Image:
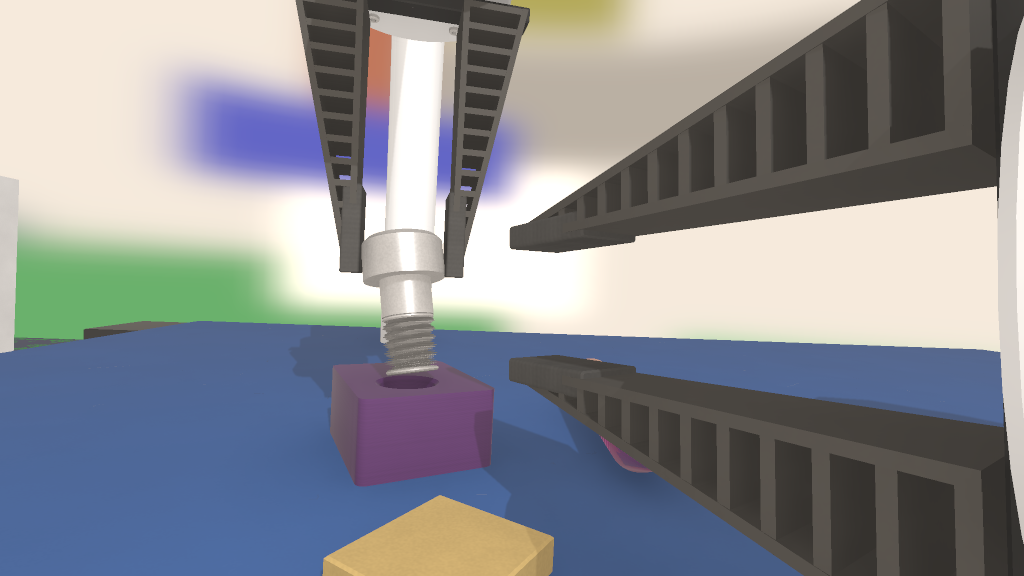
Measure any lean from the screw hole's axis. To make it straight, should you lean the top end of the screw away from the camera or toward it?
toward
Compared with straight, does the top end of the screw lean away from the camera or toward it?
away
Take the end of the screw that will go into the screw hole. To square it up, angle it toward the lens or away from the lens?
Away from the lens
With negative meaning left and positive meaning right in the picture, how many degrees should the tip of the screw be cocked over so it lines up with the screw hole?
-7°
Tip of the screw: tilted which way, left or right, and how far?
7° to the right
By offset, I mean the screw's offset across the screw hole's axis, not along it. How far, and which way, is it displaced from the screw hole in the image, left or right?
1.7 mm right
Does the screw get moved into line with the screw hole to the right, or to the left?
left
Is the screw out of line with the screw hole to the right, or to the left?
right
